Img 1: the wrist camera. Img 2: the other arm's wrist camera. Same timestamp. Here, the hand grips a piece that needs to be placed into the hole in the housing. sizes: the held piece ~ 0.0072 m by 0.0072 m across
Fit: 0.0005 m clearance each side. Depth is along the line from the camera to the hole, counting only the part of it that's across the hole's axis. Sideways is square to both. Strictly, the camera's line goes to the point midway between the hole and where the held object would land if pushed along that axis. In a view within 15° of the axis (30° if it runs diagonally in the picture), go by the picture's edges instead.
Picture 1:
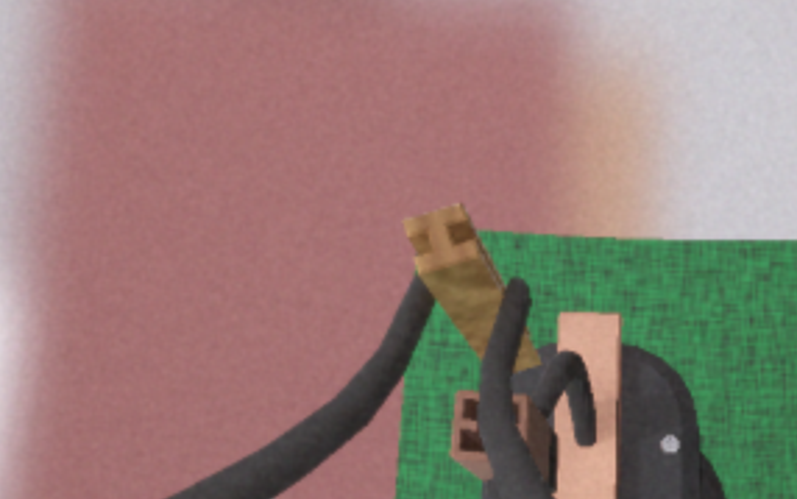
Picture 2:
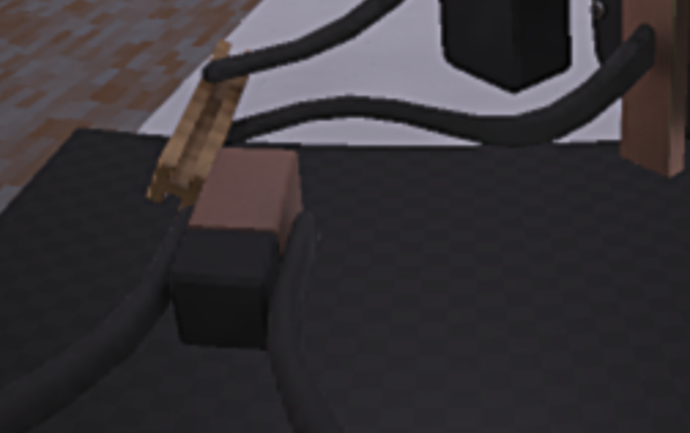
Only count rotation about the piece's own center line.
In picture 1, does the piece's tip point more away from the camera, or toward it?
away
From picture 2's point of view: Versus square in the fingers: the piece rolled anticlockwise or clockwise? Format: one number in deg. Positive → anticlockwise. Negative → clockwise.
-23
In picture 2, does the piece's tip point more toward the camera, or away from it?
toward
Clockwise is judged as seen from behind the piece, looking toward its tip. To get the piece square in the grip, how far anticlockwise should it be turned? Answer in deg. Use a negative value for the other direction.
-23
